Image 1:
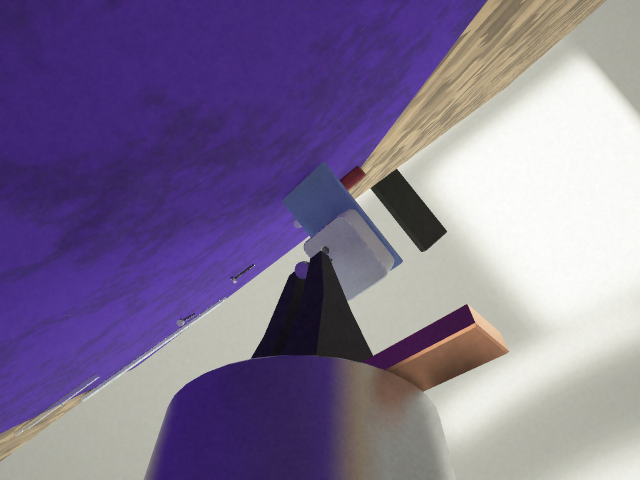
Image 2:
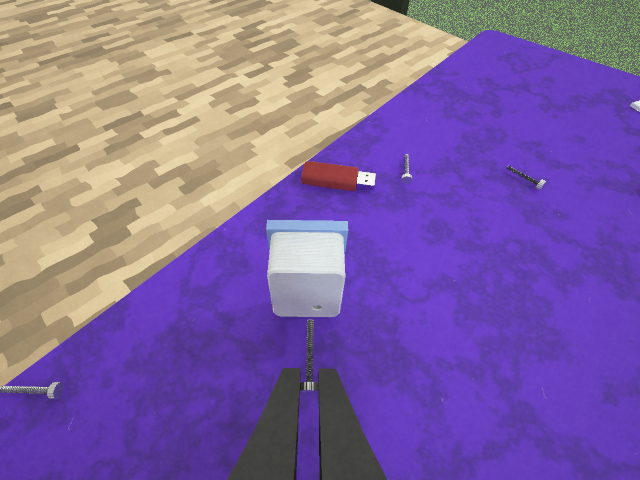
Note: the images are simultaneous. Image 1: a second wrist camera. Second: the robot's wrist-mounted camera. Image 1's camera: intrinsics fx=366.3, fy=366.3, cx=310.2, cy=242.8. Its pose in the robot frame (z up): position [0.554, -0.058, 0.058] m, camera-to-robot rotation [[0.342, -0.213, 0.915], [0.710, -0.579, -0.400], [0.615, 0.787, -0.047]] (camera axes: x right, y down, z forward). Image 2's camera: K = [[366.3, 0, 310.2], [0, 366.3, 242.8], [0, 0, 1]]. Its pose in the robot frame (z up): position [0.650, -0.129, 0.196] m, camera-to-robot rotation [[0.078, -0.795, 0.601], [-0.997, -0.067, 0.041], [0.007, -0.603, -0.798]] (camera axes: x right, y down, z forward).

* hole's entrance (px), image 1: (325, 250)
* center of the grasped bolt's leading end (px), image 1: (330, 261)
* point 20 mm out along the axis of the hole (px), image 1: (309, 262)
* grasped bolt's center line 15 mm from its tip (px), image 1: (315, 266)
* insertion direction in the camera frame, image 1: [0.39, -0.25, 0.89]
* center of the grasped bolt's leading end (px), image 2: (310, 320)
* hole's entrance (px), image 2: (317, 307)
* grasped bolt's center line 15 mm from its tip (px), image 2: (309, 359)
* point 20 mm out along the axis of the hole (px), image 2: (317, 354)
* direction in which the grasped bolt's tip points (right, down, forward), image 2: [0.02, -0.89, 0.45]
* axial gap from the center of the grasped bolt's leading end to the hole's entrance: 8.4 mm
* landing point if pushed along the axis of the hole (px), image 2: (310, 301)
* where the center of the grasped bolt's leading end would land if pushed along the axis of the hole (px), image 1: (336, 256)
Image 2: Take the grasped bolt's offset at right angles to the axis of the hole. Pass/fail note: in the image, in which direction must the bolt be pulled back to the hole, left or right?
Right
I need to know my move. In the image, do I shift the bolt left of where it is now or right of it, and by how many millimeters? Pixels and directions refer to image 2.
Right of it, 2.7 mm
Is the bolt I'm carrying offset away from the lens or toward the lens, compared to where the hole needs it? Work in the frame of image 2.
It's offset toward the lens.
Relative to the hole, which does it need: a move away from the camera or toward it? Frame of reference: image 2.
away
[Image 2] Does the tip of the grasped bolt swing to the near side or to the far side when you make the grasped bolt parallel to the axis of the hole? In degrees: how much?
far side, 10°
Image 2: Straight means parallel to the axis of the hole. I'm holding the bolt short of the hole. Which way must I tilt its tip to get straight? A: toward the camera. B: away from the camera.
B
